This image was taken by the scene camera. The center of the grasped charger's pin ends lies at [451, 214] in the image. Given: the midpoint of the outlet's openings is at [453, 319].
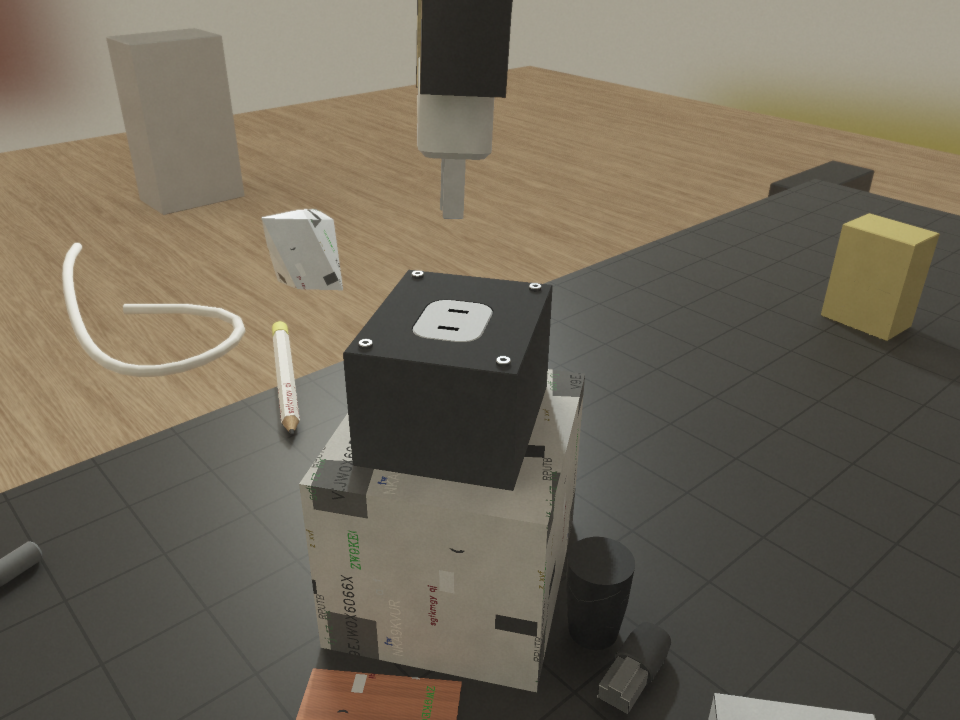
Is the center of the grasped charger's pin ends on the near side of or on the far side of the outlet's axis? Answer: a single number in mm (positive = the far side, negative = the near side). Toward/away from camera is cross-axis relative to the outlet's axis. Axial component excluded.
1.4
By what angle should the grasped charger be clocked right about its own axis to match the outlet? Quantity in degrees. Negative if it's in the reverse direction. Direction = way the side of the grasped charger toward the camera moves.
-19
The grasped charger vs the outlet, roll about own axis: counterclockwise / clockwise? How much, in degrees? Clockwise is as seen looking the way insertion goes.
19° counterclockwise
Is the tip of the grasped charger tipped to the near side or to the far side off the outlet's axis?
Near side
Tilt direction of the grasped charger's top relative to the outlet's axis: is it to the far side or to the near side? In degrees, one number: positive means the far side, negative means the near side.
9
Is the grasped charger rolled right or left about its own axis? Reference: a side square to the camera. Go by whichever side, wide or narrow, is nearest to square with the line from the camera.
Right
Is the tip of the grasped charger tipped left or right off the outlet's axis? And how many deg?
3° left
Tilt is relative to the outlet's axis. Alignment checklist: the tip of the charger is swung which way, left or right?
left
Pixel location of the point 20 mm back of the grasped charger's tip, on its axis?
[453, 148]
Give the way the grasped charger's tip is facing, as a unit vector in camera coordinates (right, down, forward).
[-0.05, 0.93, 0.36]
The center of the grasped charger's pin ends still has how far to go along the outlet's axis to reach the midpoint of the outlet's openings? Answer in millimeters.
36.0 mm
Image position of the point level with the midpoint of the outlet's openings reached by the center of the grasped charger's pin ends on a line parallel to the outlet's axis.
[452, 317]
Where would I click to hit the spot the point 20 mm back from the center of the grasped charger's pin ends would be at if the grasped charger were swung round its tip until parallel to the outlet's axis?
[450, 150]
